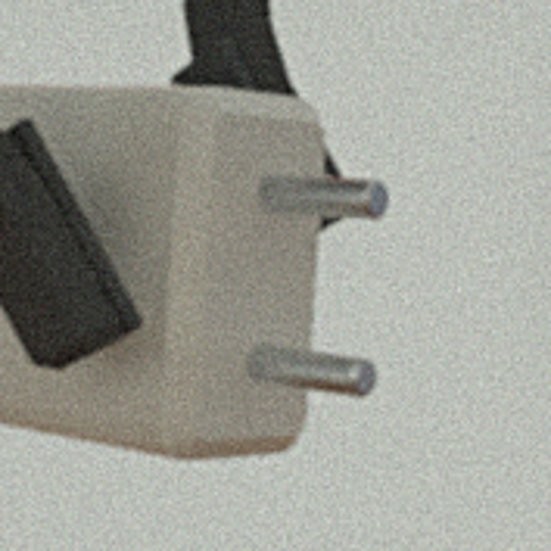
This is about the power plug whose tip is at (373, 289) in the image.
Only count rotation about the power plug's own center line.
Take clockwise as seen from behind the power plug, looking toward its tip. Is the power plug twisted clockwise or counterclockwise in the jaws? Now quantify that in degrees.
21.7° counterclockwise
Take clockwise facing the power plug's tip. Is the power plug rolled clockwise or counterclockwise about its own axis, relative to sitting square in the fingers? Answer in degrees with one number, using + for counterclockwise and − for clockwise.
-21.7
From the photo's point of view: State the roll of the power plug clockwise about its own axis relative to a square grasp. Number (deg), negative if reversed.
21.7
